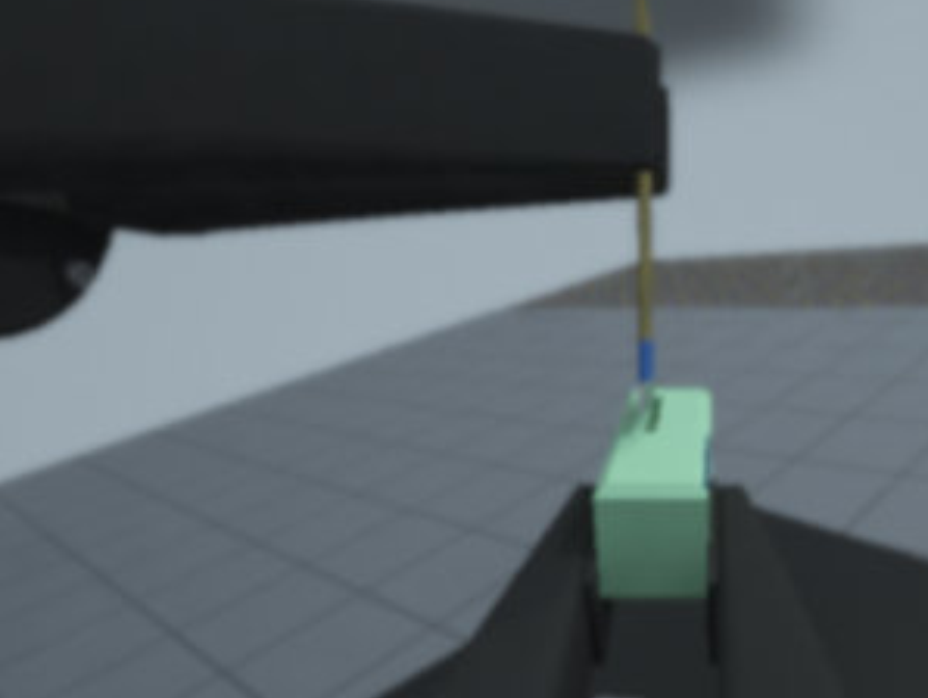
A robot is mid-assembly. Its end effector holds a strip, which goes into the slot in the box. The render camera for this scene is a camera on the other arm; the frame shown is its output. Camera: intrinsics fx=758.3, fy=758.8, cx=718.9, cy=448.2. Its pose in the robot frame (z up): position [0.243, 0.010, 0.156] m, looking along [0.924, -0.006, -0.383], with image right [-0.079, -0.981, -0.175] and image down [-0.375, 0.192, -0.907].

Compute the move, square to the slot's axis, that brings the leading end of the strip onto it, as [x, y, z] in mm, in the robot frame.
[2.4, -0.9, -0.1]

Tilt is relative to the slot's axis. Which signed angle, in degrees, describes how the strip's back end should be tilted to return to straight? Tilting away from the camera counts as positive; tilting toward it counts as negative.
-13°

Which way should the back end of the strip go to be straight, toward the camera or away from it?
Toward the camera, by 13°.

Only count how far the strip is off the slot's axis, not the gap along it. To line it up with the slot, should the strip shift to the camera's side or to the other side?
the other side

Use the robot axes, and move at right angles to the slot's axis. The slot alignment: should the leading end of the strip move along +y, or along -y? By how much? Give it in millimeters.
0.9 mm -y

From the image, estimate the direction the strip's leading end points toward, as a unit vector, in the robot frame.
[-0.22, 0.19, -0.96]

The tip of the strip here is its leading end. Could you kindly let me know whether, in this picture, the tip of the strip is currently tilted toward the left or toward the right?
The tip is tilted toward the left.

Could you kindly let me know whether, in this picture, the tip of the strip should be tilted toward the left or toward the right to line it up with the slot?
The tip should be tilted toward the right.
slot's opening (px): (653, 412)
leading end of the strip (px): (647, 405)
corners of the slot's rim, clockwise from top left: (652, 395), (662, 395), (654, 432), (642, 432)
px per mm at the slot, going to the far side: 2.1
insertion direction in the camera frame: [0.00, 0.92, 0.38]
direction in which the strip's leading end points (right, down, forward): [0.00, 0.99, 0.16]
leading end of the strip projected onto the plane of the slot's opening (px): (647, 418)
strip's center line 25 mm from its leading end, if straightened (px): (640, 238)
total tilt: 13°
